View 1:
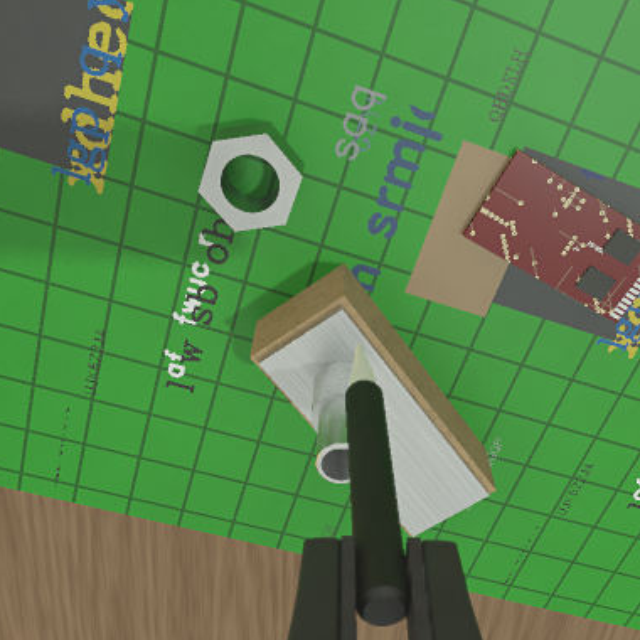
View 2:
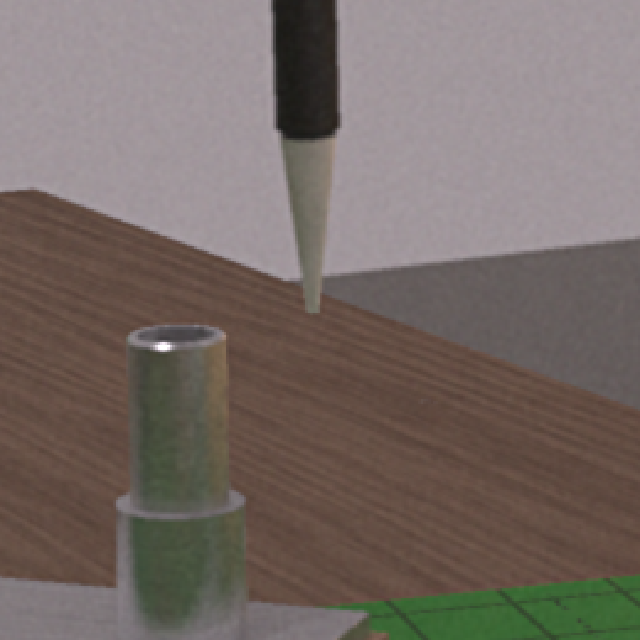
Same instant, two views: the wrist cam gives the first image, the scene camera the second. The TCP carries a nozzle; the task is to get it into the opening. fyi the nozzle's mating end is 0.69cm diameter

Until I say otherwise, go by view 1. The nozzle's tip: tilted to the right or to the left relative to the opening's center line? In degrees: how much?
Left, 2°
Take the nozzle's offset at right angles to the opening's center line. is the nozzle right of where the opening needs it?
yes
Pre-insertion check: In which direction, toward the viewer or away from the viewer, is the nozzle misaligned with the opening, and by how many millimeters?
Toward the viewer, 40.5 mm
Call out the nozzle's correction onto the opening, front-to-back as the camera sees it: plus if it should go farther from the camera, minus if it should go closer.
+40.5 mm
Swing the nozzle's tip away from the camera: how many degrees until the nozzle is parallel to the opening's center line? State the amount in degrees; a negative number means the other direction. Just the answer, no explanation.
-1
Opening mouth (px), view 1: [340, 464]
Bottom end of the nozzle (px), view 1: [359, 347]
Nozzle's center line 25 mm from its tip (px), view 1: [364, 402]
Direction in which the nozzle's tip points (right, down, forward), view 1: [-0.08, -0.53, 0.84]
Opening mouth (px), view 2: [176, 334]
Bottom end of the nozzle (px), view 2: [312, 311]
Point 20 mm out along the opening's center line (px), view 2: [172, 185]
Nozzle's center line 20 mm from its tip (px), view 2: [308, 149]
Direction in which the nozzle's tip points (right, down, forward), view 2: [0.02, 0.98, 0.17]
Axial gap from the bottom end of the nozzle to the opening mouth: 10.4 mm
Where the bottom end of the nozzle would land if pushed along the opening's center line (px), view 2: [314, 396]
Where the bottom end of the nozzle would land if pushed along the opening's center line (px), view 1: [358, 326]
